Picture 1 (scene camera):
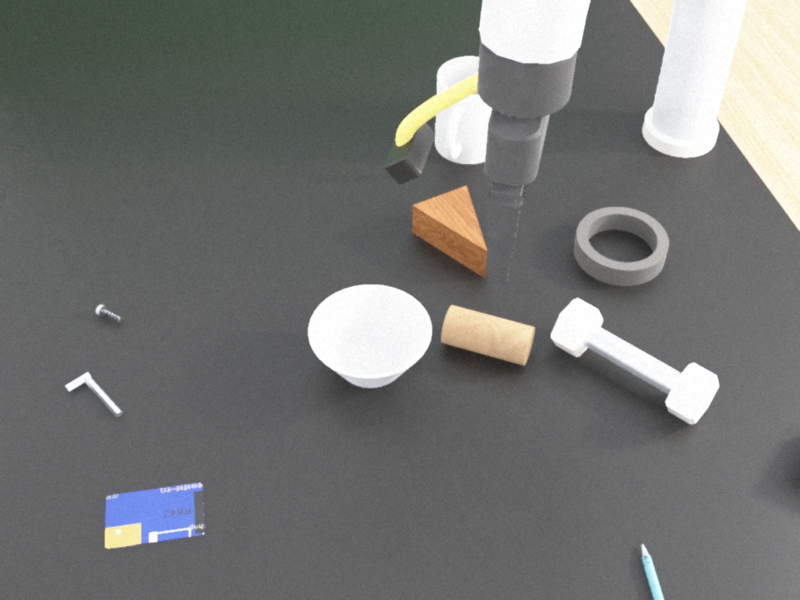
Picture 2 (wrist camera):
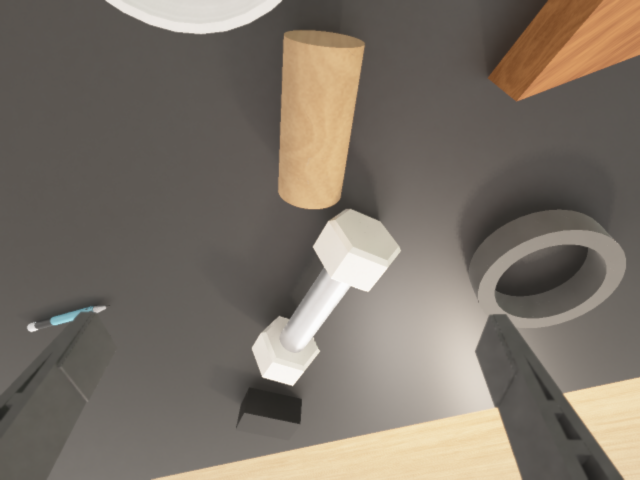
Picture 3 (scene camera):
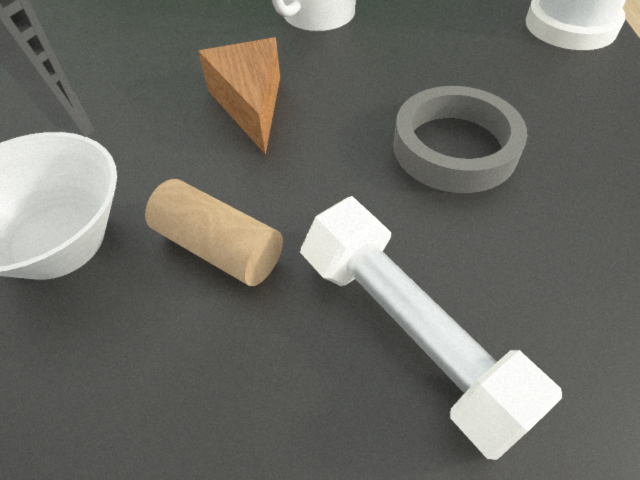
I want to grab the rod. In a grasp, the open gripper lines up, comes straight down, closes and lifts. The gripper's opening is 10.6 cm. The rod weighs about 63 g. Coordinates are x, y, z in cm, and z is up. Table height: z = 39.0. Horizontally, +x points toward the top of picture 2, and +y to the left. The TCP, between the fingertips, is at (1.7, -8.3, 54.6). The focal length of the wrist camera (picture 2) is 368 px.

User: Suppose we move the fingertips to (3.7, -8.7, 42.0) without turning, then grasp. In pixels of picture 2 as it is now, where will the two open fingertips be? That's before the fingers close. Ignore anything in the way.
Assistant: (218, 112) and (422, 110)

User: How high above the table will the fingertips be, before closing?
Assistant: 3.0 cm

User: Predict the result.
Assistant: It slips out of the fingers as they lift.
